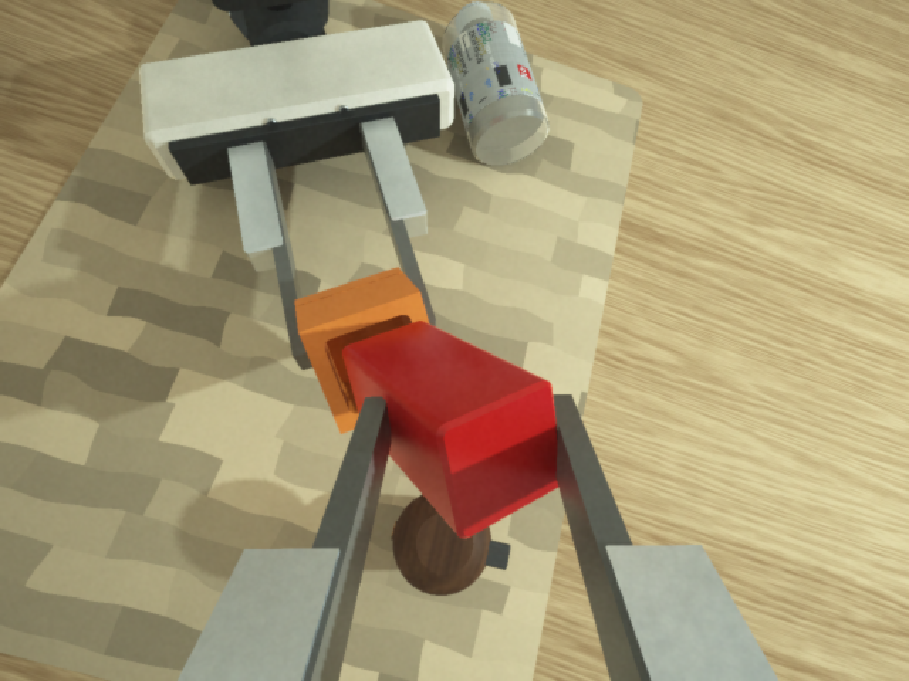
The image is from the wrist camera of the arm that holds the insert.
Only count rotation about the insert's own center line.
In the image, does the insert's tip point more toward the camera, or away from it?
away

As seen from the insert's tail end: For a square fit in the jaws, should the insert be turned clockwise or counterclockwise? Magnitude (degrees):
clockwise, 10°

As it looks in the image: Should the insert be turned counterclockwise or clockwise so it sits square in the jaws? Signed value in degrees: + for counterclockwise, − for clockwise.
-10

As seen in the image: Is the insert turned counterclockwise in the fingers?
yes

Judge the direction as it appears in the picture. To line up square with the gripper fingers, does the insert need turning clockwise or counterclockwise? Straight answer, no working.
clockwise
